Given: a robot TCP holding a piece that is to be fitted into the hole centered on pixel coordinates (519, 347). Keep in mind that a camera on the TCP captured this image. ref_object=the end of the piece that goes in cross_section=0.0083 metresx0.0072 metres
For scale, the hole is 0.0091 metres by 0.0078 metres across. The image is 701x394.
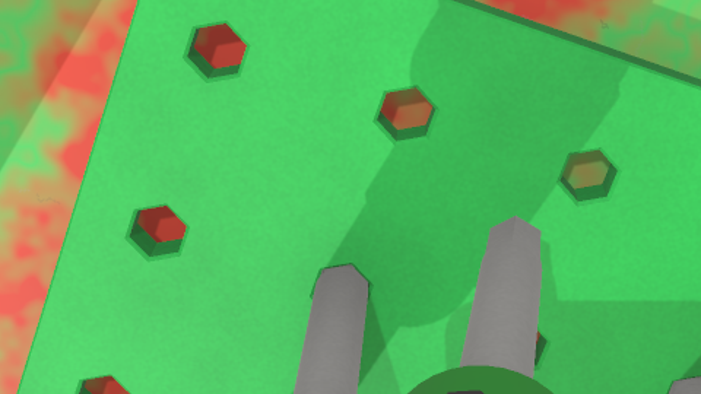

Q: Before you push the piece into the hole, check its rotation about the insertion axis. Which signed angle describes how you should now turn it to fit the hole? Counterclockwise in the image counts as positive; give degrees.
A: -19°
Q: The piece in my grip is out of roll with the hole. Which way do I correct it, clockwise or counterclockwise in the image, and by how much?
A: Clockwise, by 19°.
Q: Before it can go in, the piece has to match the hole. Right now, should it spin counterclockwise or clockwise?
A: clockwise
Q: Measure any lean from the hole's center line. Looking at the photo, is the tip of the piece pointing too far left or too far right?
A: It's pointing too far right.
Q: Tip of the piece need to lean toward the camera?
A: Yes
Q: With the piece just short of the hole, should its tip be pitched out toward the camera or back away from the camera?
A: Out toward the camera
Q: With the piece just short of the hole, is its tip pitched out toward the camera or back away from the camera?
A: Back away from the camera
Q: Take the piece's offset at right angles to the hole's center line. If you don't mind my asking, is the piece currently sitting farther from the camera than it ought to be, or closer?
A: closer
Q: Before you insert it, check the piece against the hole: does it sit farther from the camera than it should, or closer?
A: Closer
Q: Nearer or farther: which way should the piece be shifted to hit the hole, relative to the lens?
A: Farther
